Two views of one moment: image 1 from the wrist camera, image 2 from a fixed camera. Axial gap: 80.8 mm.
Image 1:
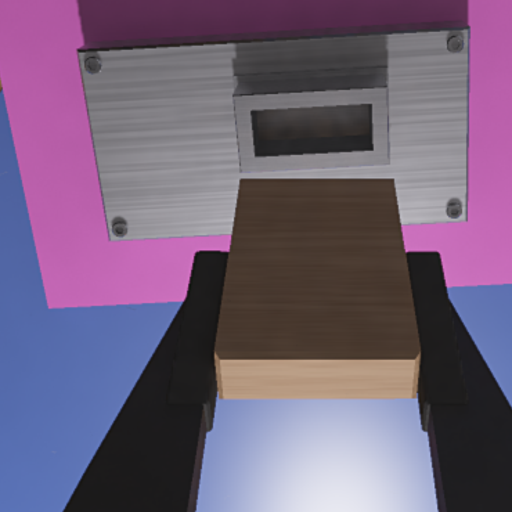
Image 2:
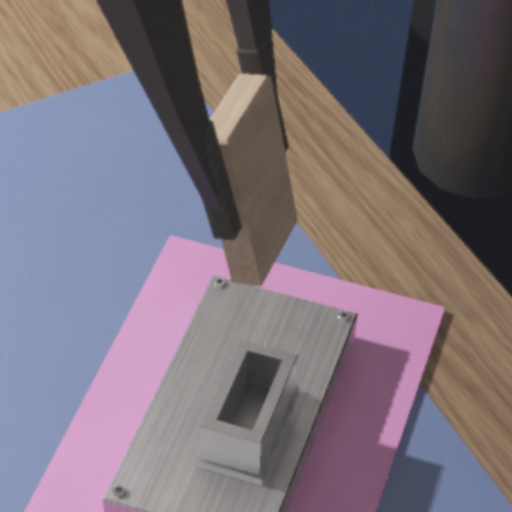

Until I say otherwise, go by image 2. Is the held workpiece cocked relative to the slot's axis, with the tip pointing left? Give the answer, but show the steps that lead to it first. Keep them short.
Tip at (265, 253)
50 mm back along its center line: (239, 132)
If it were straight, that would be at (271, 138)
The difference has a component of 32.9 px left
At about 3.11 px/mm, that's 32.9 / 3.11 = 10.6 mm
Its tail end leans asin(10.6 / 50) = 12° that way, so its tip points right
Final answer: No
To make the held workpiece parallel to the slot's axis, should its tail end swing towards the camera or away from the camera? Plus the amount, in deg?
Towards, 4°
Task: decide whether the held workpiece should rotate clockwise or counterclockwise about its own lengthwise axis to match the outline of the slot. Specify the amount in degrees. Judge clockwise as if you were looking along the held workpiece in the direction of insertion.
Counterclockwise, 4°
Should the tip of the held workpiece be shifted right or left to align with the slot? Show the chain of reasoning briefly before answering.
Tip at (265, 253), slot at (249, 389)
Gap along the axis ≈ 80.8 mm
Pushed straight in, it lands at (258, 395)
Its miss has a component of 8.9 px right
Scale that way ≈ 2.4 px/mm
Offset = 8.9 / 2.4 = 3.7 mm
Final answer: Left
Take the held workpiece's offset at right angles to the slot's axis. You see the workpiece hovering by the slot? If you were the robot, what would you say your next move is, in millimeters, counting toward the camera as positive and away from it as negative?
-3.0 mm
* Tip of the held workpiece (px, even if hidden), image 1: (317, 197)
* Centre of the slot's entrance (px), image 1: (312, 130)
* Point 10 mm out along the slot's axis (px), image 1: (312, 138)
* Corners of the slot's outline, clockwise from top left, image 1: (250, 110), (371, 103), (373, 150), (254, 157)
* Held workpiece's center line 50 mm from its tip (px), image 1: (317, 341)
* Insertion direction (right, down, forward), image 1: [-0.01, -0.38, 0.92]
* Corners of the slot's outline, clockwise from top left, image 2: (247, 350), (282, 360), (252, 430), (216, 419)
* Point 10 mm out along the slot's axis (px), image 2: (250, 374)
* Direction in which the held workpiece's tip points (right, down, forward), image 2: [0.20, 0.58, 0.79]
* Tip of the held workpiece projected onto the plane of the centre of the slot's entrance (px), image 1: (317, 117)
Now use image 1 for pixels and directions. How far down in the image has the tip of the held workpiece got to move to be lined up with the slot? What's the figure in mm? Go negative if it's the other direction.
4.5
